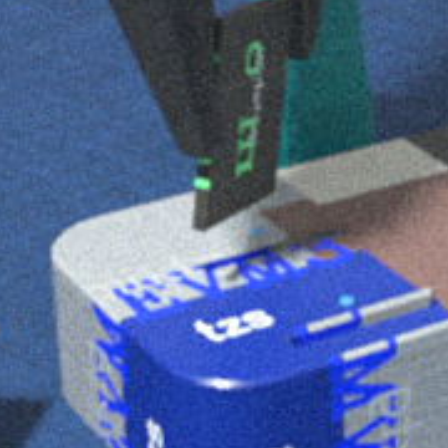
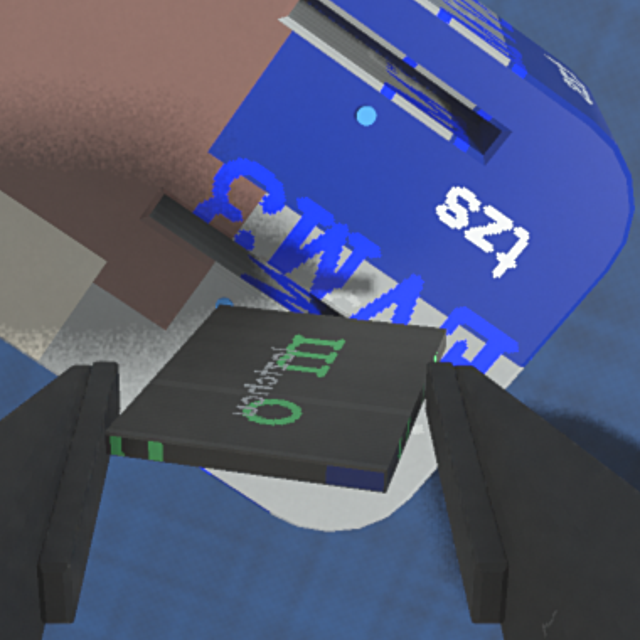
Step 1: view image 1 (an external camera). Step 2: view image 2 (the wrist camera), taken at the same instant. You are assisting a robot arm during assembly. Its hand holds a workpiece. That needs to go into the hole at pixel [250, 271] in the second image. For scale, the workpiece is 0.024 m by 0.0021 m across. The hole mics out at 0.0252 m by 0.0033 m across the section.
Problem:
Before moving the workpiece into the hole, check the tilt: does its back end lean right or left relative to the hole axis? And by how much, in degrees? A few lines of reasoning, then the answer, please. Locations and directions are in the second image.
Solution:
Leading end at (331, 324)
30 mm back along its center line: (248, 452)
If it were straight, that would be at (308, 470)
The difference has a component of 63.0 px left
At about 12.1 px/mm, that's 63.0 / 12.1 = 5.2 mm
Its back end leans asin(5.2 / 30) = 10° that way, so its leading end points right
=> left, 10 degrees

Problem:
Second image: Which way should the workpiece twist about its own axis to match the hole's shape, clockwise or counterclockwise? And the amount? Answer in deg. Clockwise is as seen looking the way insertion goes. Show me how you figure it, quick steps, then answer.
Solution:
Across its leading end, its midline runs from (220, 312) to (446, 337)
Matched to the hole, that would run from (239, 253) to (423, 396)
So it's rolled about 34° counterclockwise
=> clockwise, 34 degrees

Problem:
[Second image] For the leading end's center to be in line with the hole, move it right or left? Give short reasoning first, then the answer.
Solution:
Leading end at (331, 324), hole at (250, 271)
Gap along the axis ≈ 9.9 mm
Pushed straight in, it lands at (336, 288)
Its miss has a component of 88.0 px right
Scale that way ≈ 9.07 px/mm
Offset = 88.0 / 9.07 = 9.7 mm
=> left
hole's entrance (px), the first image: (273, 245)
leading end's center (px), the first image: (235, 211)
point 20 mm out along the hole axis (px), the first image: (271, 128)
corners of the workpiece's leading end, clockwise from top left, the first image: (191, 230), (263, 191), (275, 193), (204, 233)
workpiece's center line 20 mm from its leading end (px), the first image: (246, 83)
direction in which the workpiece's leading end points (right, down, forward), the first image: [-0.10, 0.94, 0.32]
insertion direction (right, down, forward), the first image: [0.00, 0.89, 0.45]
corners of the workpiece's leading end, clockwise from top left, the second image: (220, 303), (447, 327), (446, 346), (220, 322)
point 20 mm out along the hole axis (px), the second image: (225, 346)
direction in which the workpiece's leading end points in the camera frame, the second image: [0.27, -0.32, 0.91]
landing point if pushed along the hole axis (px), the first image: (236, 269)
